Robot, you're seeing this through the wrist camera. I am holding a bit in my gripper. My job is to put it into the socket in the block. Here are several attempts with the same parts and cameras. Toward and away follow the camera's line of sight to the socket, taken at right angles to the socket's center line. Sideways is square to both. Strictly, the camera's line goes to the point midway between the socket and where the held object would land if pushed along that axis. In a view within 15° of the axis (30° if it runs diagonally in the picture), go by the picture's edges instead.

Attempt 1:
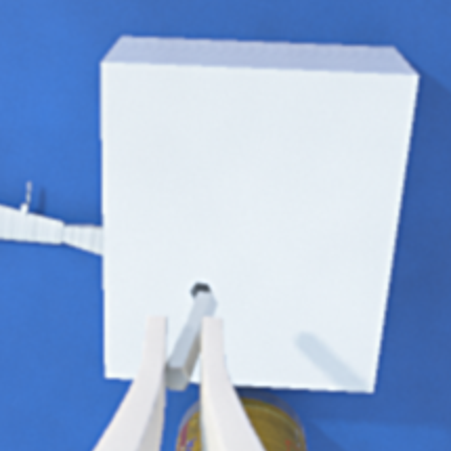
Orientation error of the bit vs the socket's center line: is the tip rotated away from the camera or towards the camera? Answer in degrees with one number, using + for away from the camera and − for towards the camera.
0
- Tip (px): (205, 302)

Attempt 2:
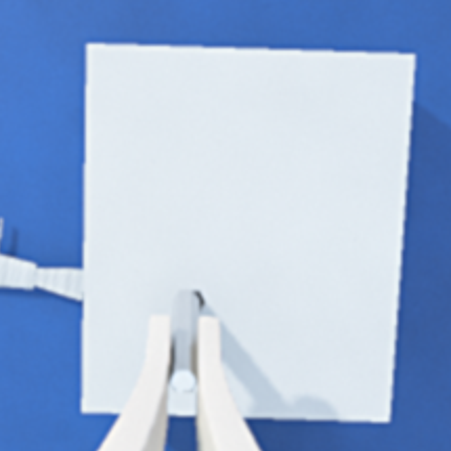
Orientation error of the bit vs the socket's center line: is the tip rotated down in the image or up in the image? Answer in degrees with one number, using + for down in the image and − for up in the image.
-19
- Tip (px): (185, 299)

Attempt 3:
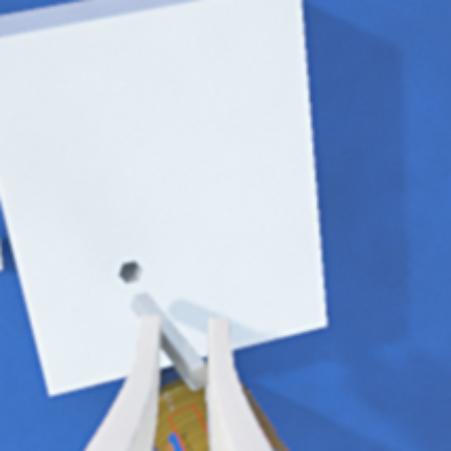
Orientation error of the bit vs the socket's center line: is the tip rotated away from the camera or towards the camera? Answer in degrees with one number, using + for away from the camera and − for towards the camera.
-4
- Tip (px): (141, 302)

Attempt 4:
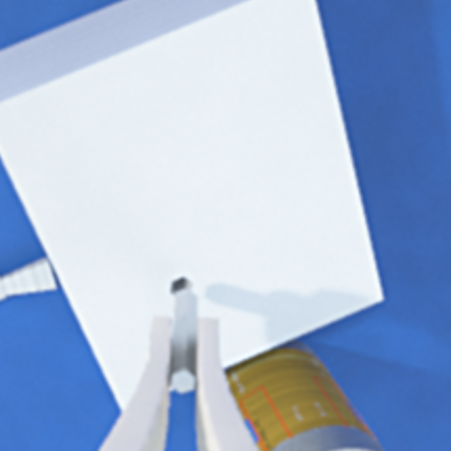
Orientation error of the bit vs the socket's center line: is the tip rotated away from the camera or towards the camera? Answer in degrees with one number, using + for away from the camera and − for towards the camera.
10
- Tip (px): (185, 299)

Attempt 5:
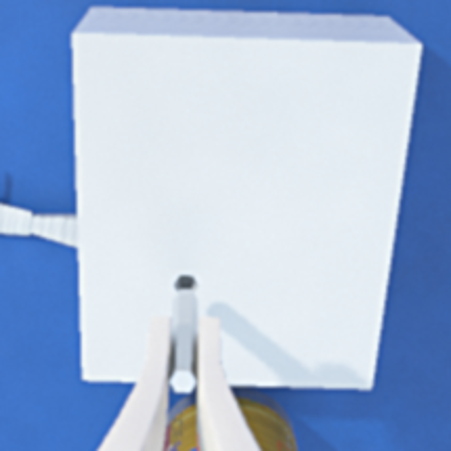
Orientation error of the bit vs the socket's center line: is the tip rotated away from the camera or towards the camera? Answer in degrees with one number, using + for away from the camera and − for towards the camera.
0
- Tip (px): (185, 299)

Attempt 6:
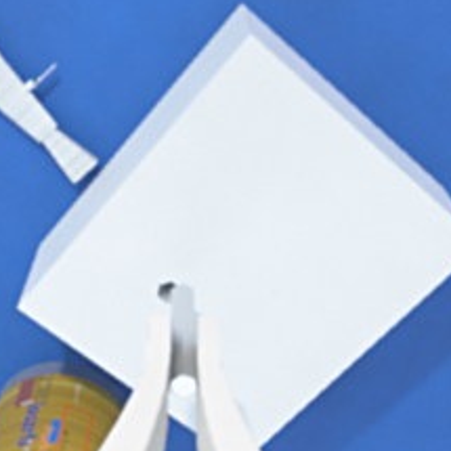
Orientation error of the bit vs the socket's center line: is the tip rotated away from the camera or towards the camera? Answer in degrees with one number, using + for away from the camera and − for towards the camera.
-2
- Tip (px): (183, 293)

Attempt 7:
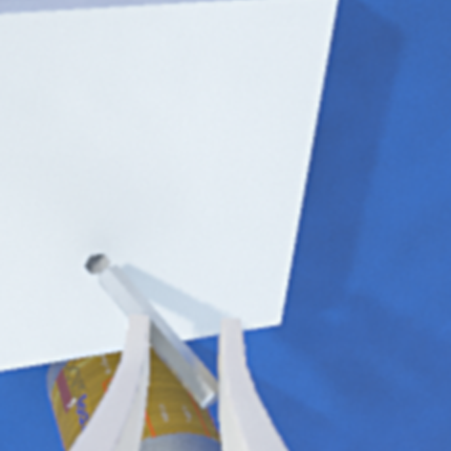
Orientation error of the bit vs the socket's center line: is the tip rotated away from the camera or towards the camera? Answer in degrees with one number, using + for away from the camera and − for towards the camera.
-23
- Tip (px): (107, 273)

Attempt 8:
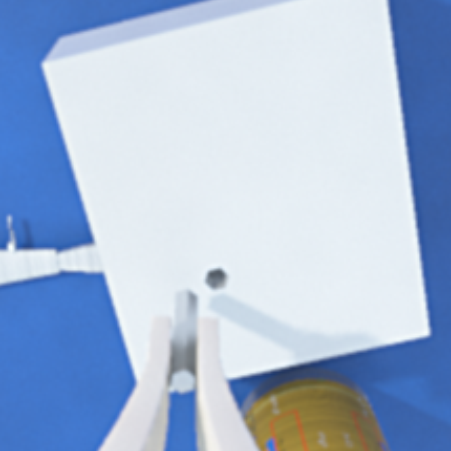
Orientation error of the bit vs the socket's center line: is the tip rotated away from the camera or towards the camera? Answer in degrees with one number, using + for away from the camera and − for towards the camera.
-1
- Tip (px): (185, 299)
